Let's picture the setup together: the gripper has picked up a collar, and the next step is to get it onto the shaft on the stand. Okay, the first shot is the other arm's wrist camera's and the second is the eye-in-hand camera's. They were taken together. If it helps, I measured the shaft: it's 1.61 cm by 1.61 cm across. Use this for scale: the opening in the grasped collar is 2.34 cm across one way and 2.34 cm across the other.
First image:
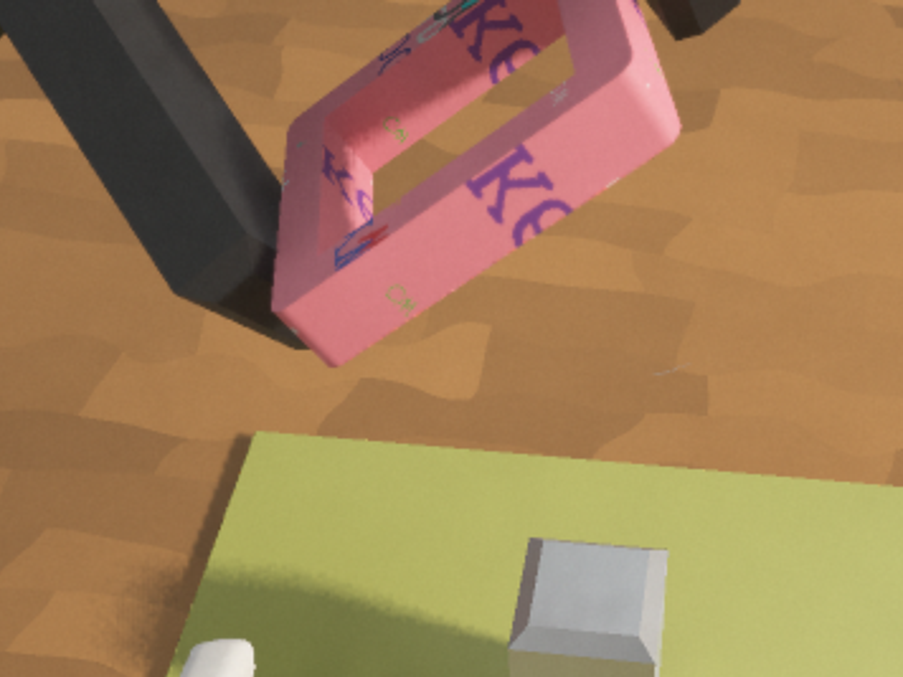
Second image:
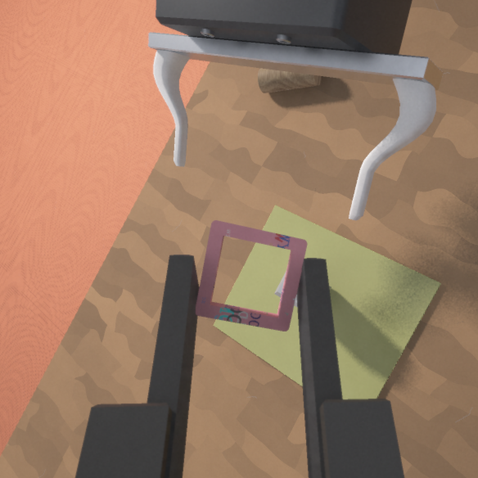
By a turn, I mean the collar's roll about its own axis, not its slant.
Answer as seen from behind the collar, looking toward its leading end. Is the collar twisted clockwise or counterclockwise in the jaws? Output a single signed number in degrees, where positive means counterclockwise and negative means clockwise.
-10.3

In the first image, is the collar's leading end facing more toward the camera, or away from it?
away
